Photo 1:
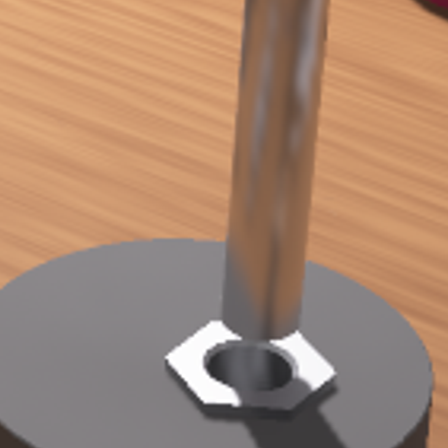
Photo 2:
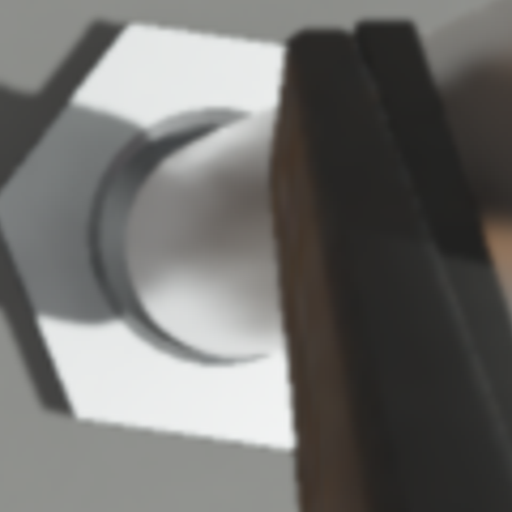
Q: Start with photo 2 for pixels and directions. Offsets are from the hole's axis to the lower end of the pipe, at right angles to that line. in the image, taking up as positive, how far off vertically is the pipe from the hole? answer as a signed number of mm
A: -1 mm
